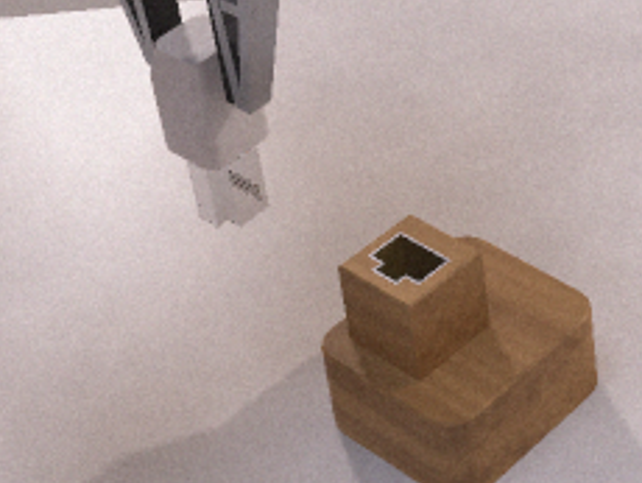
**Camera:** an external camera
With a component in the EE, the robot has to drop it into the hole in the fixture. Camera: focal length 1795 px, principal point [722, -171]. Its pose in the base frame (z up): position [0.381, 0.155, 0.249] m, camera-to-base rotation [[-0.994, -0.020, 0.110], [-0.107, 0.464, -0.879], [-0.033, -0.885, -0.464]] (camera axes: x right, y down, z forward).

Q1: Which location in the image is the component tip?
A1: [232, 205]
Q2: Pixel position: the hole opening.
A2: [409, 258]
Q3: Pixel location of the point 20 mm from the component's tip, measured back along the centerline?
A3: [214, 117]
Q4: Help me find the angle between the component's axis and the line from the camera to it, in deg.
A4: 49.9
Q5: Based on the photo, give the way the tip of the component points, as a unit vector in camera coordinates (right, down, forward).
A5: [0.02, 0.86, 0.51]
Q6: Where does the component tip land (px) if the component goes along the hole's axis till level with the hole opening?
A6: [239, 239]
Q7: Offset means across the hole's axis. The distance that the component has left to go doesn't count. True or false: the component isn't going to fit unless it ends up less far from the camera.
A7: True
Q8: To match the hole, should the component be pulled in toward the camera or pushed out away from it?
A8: Pulled in
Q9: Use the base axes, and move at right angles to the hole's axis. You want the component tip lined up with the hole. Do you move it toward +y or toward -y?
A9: +y
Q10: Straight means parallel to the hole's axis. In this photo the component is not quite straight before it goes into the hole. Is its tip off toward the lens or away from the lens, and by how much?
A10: Away from the lens, 2.8°
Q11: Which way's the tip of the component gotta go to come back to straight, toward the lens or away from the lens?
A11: Toward
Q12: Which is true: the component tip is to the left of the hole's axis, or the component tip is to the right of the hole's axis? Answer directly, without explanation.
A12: Left
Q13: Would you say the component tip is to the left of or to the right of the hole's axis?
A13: Left
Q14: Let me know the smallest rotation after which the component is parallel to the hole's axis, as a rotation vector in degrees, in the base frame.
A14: [3, 1, 0]
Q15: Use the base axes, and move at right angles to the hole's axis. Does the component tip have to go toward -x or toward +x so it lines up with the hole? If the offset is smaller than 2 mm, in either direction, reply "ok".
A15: -x
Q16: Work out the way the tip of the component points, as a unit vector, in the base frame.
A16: [0.02, -0.05, -1.00]
